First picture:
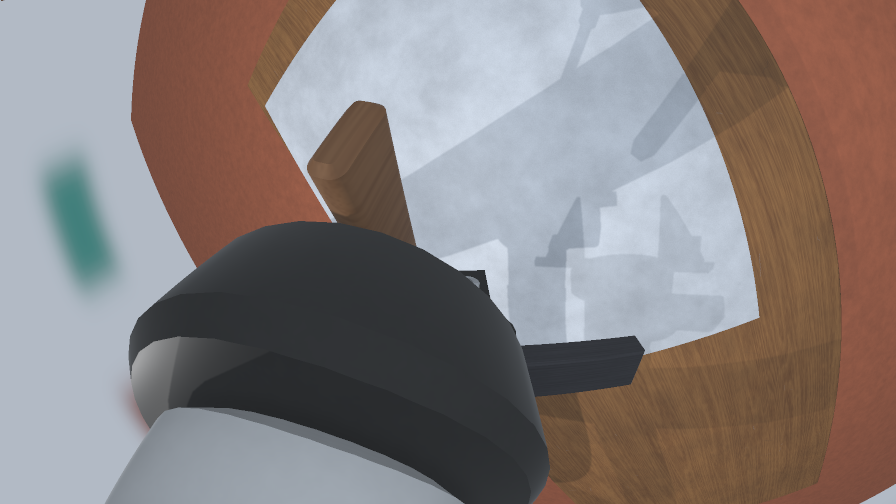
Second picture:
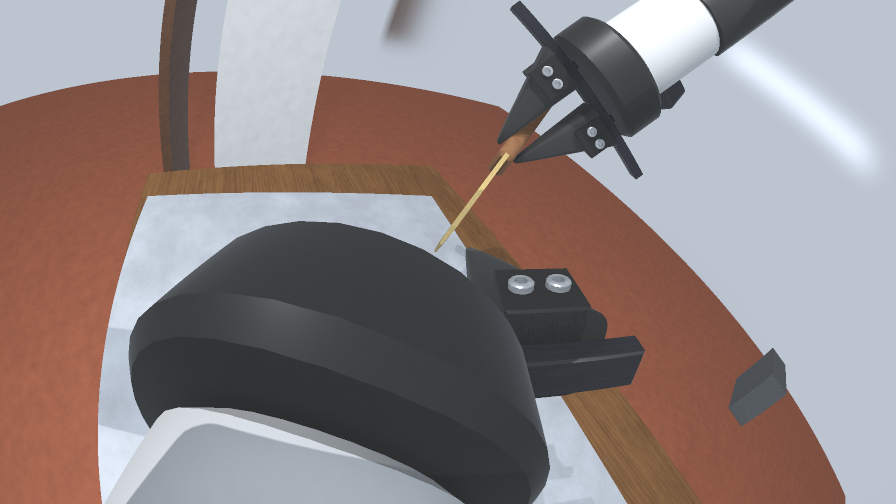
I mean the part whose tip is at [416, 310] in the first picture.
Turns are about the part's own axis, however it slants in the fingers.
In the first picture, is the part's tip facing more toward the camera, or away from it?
Away
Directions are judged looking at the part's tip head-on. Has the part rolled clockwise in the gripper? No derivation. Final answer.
No
